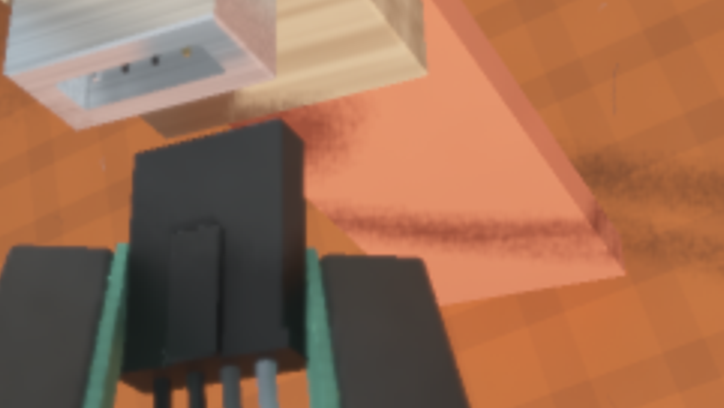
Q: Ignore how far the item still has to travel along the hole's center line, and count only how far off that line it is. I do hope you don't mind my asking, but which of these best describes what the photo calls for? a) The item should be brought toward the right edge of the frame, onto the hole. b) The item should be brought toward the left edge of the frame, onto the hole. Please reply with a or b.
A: b
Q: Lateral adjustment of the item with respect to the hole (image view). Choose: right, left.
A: Left
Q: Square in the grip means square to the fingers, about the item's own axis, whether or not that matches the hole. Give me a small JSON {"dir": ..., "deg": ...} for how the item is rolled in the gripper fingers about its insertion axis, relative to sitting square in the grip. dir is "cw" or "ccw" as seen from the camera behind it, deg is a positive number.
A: {"dir": "ccw", "deg": 29}
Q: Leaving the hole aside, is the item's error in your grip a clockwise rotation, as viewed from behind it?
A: No
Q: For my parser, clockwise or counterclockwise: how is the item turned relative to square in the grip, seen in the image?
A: counterclockwise
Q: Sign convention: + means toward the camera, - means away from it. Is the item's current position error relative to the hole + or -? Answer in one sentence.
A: The error is -.
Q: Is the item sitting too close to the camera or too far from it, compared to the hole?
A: Too far
